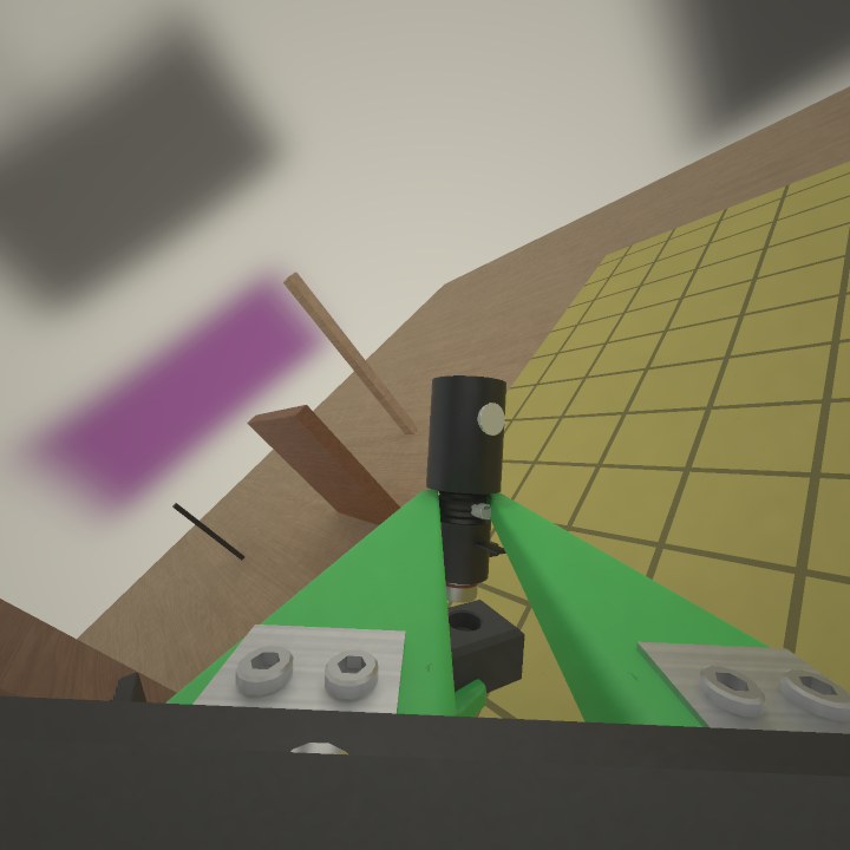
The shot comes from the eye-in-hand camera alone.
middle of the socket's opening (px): (464, 620)
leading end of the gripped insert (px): (457, 595)
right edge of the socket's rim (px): (481, 621)
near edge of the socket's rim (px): (464, 630)
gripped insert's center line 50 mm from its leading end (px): (466, 436)
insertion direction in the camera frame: [-0.05, 0.99, 0.09]
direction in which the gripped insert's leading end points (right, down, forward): [-0.06, 1.00, -0.01]
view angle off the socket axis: 60 degrees
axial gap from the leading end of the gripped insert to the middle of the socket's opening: 19 mm
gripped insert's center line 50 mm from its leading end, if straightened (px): (466, 437)
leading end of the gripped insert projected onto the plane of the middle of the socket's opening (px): (453, 653)
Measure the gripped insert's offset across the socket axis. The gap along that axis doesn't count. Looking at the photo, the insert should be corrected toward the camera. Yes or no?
No
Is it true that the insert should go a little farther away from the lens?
Yes
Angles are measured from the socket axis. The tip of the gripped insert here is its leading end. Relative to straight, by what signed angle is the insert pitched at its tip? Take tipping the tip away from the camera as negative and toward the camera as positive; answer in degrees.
+6°
